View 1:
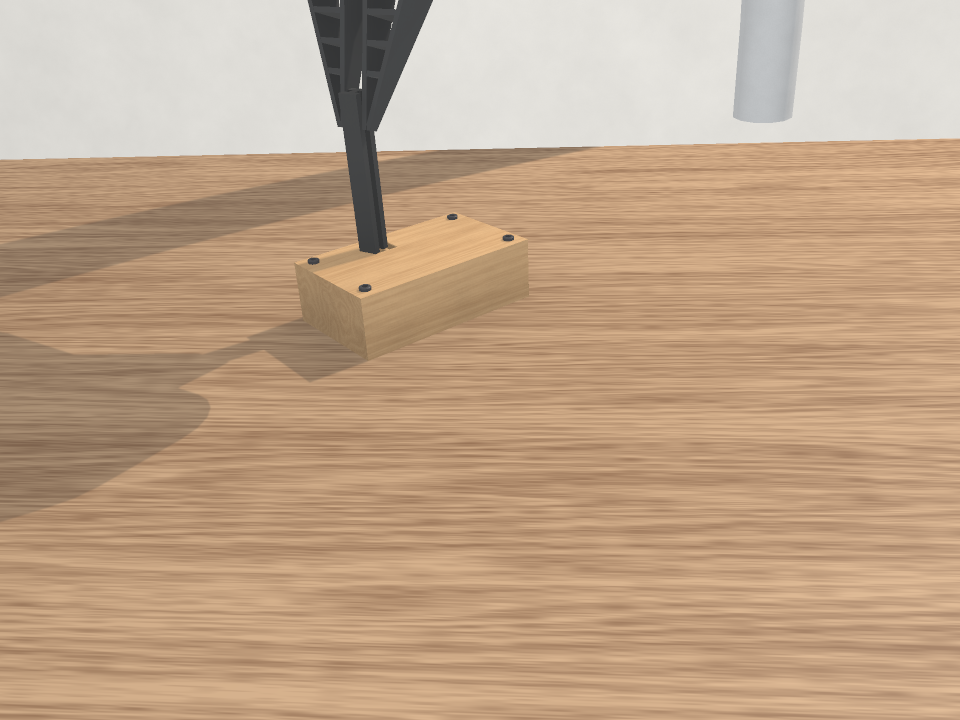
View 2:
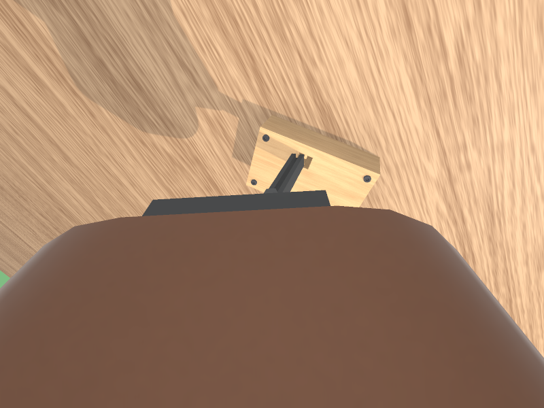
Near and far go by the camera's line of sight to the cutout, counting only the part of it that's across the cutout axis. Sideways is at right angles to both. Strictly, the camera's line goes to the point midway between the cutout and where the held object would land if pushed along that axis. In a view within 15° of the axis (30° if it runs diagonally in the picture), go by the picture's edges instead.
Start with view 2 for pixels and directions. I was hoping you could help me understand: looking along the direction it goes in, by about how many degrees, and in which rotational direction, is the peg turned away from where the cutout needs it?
19.4° counterclockwise
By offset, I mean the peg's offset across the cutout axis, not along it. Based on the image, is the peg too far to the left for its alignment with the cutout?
Yes
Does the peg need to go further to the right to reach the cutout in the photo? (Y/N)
Y
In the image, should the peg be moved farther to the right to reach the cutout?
Yes
